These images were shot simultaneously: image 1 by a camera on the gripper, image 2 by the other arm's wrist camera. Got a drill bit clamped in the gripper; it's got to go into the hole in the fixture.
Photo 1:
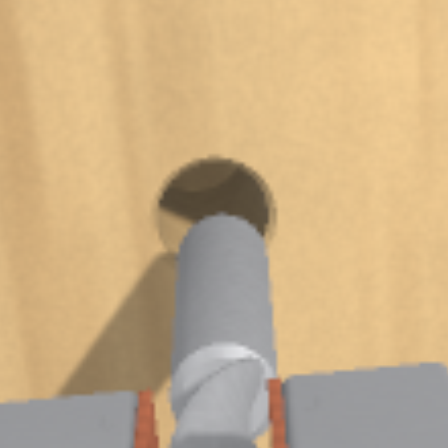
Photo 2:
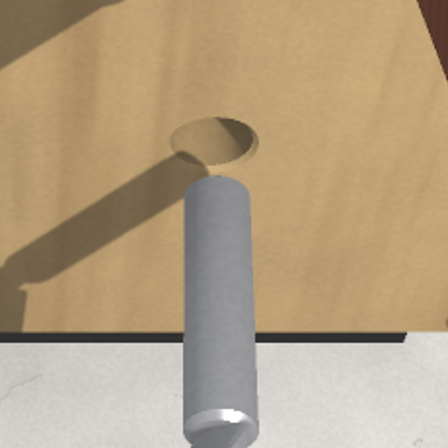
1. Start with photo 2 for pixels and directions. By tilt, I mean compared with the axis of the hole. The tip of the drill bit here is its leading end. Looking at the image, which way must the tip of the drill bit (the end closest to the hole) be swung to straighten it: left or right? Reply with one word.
left
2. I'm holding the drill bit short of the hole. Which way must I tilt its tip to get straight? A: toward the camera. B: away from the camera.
A
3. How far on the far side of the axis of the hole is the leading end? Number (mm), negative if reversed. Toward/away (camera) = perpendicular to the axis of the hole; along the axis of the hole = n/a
0.5
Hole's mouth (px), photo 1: x=213, y=220
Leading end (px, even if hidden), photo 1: x=222, y=258
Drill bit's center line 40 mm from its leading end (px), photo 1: x=224, y=420
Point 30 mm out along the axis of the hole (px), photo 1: x=247, y=372
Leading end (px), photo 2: x=217, y=193
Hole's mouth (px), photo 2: x=212, y=145
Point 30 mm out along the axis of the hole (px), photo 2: x=231, y=353
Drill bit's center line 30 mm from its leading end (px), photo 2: x=220, y=391
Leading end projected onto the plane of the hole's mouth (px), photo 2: x=212, y=147
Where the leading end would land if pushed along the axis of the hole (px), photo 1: x=215, y=225
